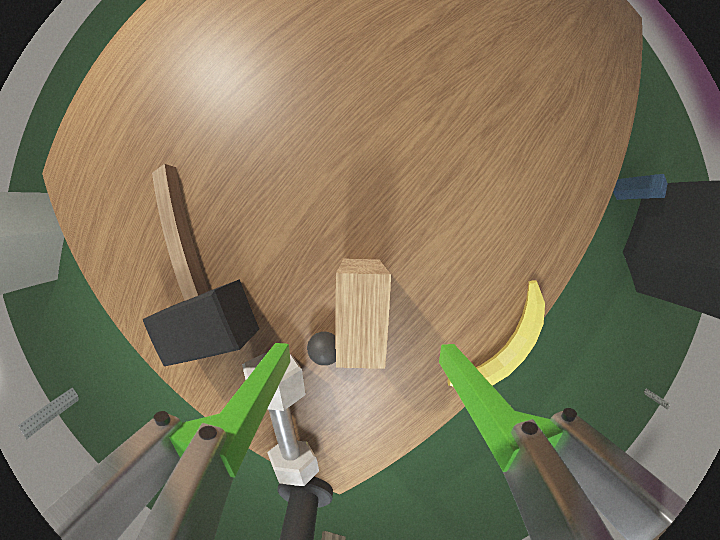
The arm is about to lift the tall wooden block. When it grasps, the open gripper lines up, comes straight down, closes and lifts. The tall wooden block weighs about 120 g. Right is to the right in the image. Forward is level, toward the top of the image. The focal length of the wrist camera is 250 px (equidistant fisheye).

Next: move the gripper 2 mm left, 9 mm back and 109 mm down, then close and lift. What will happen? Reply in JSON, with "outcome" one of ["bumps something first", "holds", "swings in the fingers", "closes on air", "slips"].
{"outcome": "holds"}

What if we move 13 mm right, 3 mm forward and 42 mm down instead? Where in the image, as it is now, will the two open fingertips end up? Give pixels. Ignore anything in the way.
[329, 316] and [439, 316]

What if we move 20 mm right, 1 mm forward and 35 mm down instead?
[341, 323] and [454, 322]

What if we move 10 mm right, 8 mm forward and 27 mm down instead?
[319, 316] and [443, 316]

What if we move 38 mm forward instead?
[282, 265] and [447, 267]
